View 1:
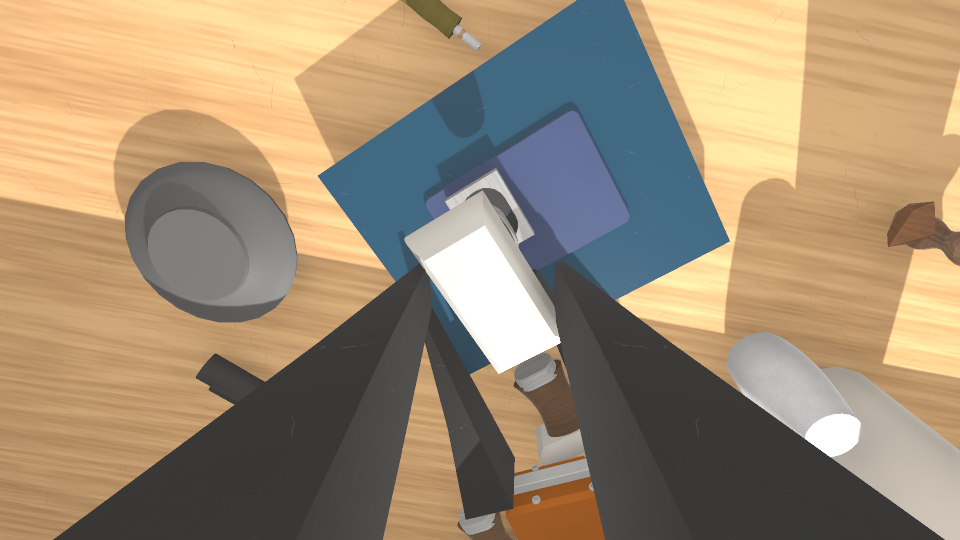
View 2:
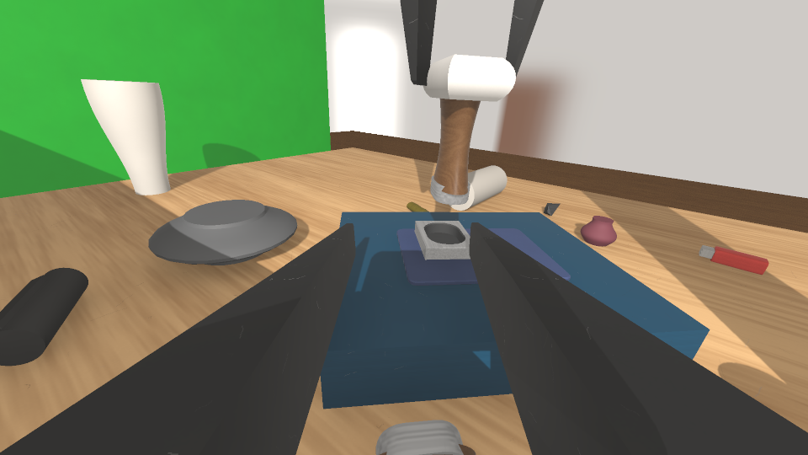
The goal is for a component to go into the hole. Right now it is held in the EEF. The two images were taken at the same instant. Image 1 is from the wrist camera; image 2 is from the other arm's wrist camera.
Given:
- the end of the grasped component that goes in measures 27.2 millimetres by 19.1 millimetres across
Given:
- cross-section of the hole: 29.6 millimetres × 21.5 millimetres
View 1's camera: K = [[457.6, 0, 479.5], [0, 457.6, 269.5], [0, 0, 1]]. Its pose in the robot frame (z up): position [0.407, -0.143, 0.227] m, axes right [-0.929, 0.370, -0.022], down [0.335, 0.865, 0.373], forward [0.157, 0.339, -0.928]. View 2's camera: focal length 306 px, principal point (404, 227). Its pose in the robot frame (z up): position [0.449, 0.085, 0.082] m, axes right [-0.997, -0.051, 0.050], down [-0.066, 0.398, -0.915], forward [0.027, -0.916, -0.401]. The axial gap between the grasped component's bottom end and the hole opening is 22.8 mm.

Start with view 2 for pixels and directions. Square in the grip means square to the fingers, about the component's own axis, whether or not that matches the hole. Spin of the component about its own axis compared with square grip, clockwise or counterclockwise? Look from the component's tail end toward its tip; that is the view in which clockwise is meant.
counterclockwise
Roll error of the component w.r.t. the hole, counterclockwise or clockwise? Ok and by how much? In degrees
0.0 degrees
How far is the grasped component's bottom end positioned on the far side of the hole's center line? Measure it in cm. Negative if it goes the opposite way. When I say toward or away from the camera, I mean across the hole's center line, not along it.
-0.07
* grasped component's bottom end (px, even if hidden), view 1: (491, 233)
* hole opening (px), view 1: (490, 218)
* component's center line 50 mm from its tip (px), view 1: (491, 275)
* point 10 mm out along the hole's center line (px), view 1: (490, 223)
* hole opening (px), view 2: (444, 232)
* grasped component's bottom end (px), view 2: (448, 197)
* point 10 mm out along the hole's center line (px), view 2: (445, 217)
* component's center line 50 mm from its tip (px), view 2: (459, 103)
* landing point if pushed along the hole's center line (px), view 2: (444, 233)
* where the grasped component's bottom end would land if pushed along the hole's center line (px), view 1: (491, 219)
